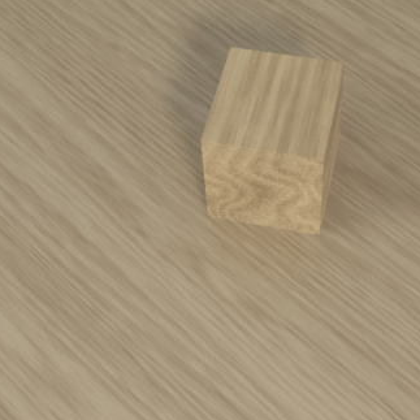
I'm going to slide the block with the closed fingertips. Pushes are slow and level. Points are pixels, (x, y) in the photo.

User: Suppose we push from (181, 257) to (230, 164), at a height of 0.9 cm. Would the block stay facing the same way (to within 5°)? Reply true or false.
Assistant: false
